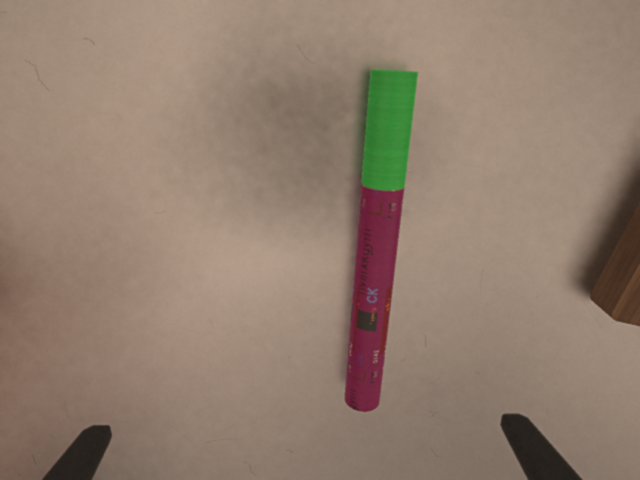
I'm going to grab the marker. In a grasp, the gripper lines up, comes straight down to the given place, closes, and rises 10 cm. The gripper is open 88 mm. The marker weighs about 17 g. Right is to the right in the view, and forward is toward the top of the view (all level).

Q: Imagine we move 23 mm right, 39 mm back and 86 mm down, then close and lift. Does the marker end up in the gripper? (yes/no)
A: yes

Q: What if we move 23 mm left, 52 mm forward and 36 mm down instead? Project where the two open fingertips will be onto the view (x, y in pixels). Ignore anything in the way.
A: (37, 164) and (385, 160)

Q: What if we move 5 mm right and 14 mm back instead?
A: (141, 476) and (512, 465)

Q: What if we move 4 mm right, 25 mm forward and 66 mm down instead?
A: (185, 223) and (446, 219)

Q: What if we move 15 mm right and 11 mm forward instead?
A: (174, 391) and (575, 381)

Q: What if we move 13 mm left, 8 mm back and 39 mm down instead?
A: (122, 356) and (407, 349)

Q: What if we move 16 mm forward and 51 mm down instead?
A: (164, 268) and (444, 263)

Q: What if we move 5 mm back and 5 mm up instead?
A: (106, 464) and (506, 452)

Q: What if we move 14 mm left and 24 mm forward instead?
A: (23, 342) and (452, 332)
